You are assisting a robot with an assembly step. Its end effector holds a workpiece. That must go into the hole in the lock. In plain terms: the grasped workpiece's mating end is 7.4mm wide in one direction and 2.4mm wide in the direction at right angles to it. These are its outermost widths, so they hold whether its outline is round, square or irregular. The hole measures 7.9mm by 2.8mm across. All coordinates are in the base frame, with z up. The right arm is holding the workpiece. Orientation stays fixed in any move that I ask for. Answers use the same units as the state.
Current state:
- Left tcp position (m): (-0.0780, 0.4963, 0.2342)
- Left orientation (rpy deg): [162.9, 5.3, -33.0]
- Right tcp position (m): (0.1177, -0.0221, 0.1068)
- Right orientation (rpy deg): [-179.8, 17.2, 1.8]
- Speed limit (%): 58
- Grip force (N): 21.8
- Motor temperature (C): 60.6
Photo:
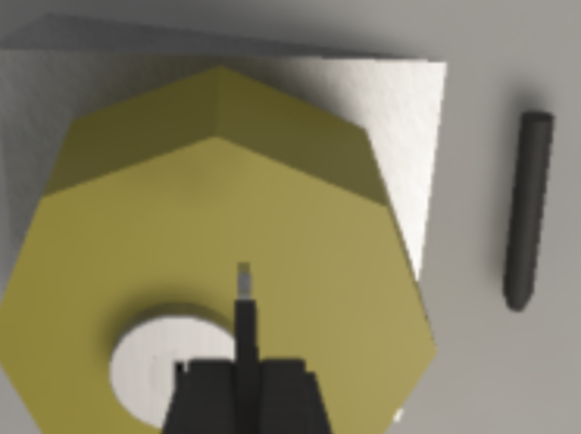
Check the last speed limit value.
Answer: 58%
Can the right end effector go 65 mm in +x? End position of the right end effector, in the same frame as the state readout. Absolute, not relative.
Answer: (0.1827, -0.0221, 0.1068)
